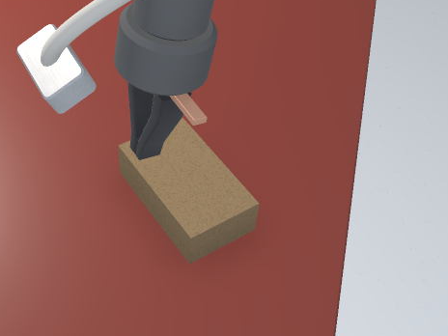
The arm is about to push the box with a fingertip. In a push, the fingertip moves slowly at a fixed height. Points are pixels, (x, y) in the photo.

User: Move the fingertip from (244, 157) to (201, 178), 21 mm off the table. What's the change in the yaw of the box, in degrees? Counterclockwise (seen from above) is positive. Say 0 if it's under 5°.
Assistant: 0
